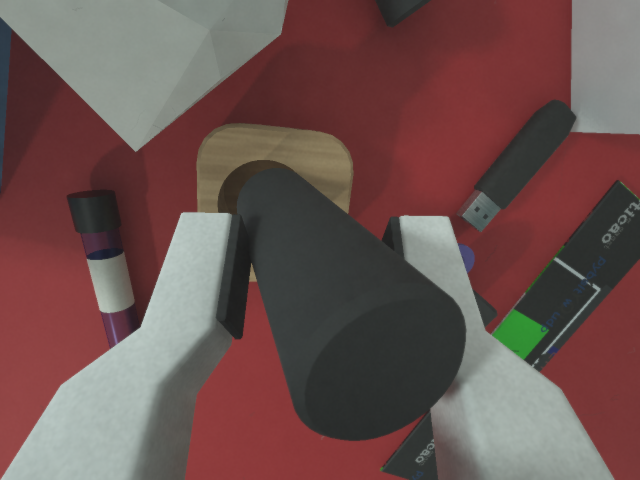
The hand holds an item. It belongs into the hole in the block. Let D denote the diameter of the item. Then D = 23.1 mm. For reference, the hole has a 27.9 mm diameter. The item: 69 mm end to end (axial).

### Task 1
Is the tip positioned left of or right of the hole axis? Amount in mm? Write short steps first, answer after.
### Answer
Tip at [275, 205], hole at [265, 206]
Gap along the axis ≈ 1.7 mm
Pushed straight in, it lands at [275, 204]
Its miss has a component of 10.5 px right
Scale that way ≈ 3.32 px/mm
Offset = 10.5 / 3.32 = 3.2 mm
=> 3.2 mm right

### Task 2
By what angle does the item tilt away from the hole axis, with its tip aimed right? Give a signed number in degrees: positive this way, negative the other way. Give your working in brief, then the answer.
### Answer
Tip at [275, 205]
50 mm back along its center line: [333, 290]
If it were straight, that would be at [289, 280]
The difference has a component of 43.8 px right
At about 6.08 px/mm, that's 43.8 / 6.08 = 7.2 mm
Its rear end leans asin(7.2 / 50) = 8° that way, so its tip points left
=> -8

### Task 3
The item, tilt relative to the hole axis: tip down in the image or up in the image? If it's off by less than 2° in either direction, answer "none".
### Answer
up
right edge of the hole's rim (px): [310, 204]
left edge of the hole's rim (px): [217, 208]
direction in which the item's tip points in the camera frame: [-0.31, -0.37, 0.87]
